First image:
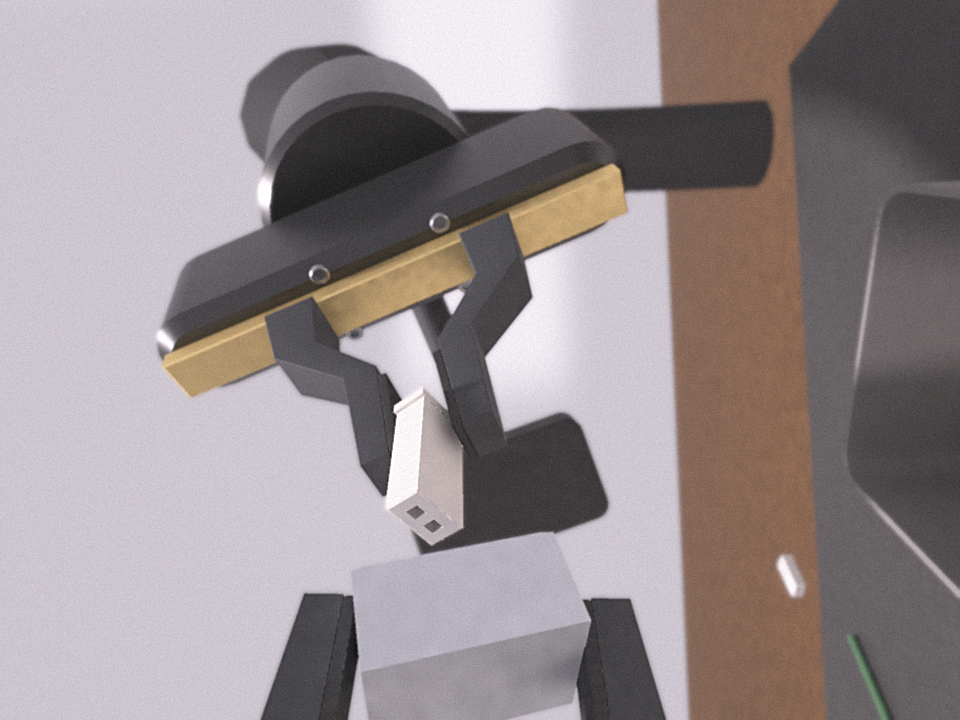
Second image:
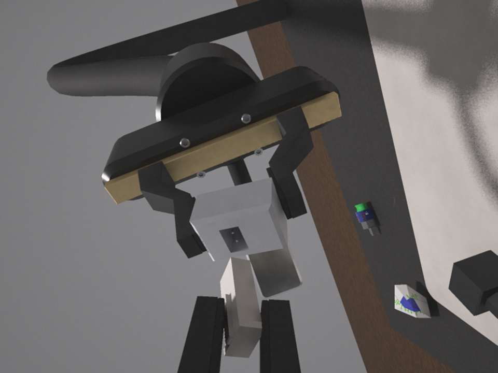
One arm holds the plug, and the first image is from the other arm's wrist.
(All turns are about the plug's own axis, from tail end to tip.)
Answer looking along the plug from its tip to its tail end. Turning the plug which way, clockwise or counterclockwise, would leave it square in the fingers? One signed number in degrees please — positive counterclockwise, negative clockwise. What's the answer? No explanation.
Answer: -17.7
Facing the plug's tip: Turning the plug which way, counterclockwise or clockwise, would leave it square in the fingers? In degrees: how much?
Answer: clockwise, 17.7°
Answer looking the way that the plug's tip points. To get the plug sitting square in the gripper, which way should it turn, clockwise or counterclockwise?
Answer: counterclockwise
